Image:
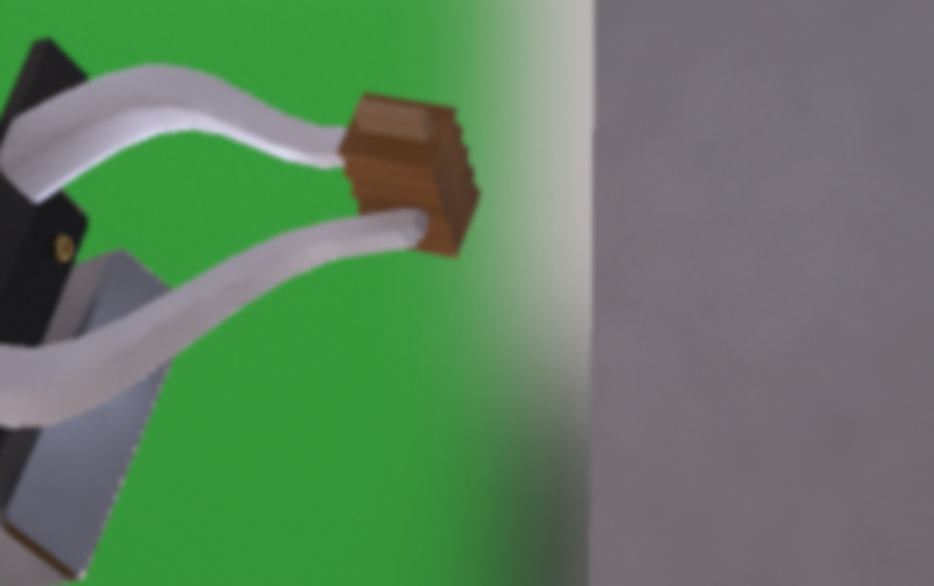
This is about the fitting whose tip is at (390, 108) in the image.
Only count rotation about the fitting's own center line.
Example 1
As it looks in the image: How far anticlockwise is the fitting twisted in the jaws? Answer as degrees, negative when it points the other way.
-7
